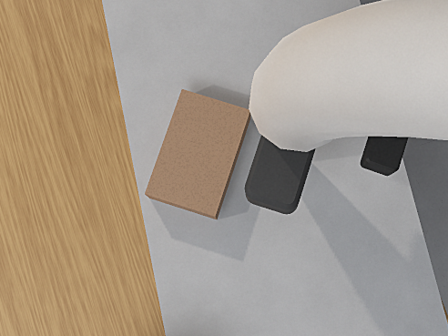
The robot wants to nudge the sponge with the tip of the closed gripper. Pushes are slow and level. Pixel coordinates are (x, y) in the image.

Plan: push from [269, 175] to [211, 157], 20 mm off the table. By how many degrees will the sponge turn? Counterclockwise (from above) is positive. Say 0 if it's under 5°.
0
